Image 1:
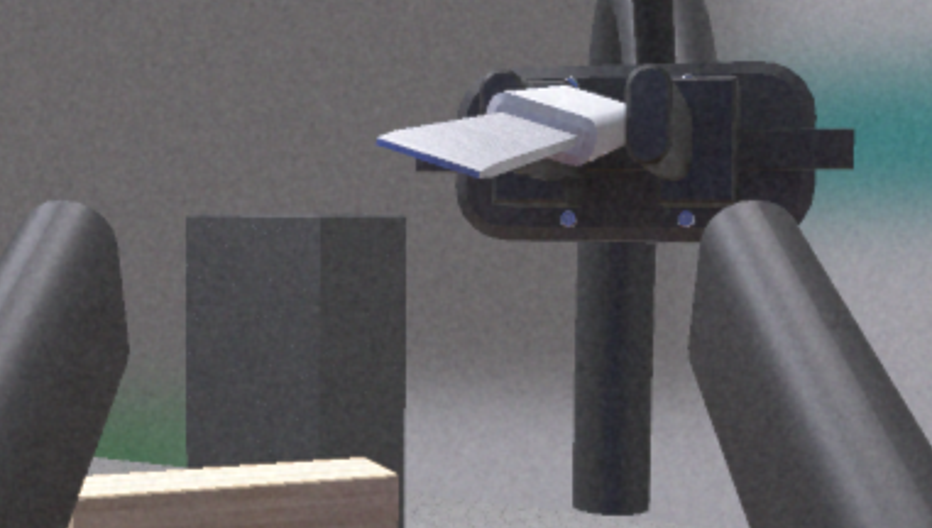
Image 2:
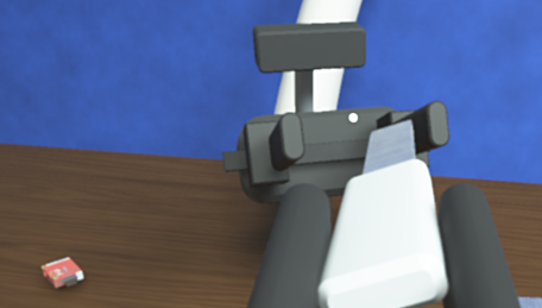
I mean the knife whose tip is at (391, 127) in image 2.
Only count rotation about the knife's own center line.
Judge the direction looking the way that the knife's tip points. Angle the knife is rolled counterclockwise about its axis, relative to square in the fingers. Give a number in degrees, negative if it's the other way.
+18
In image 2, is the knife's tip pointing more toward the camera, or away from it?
away
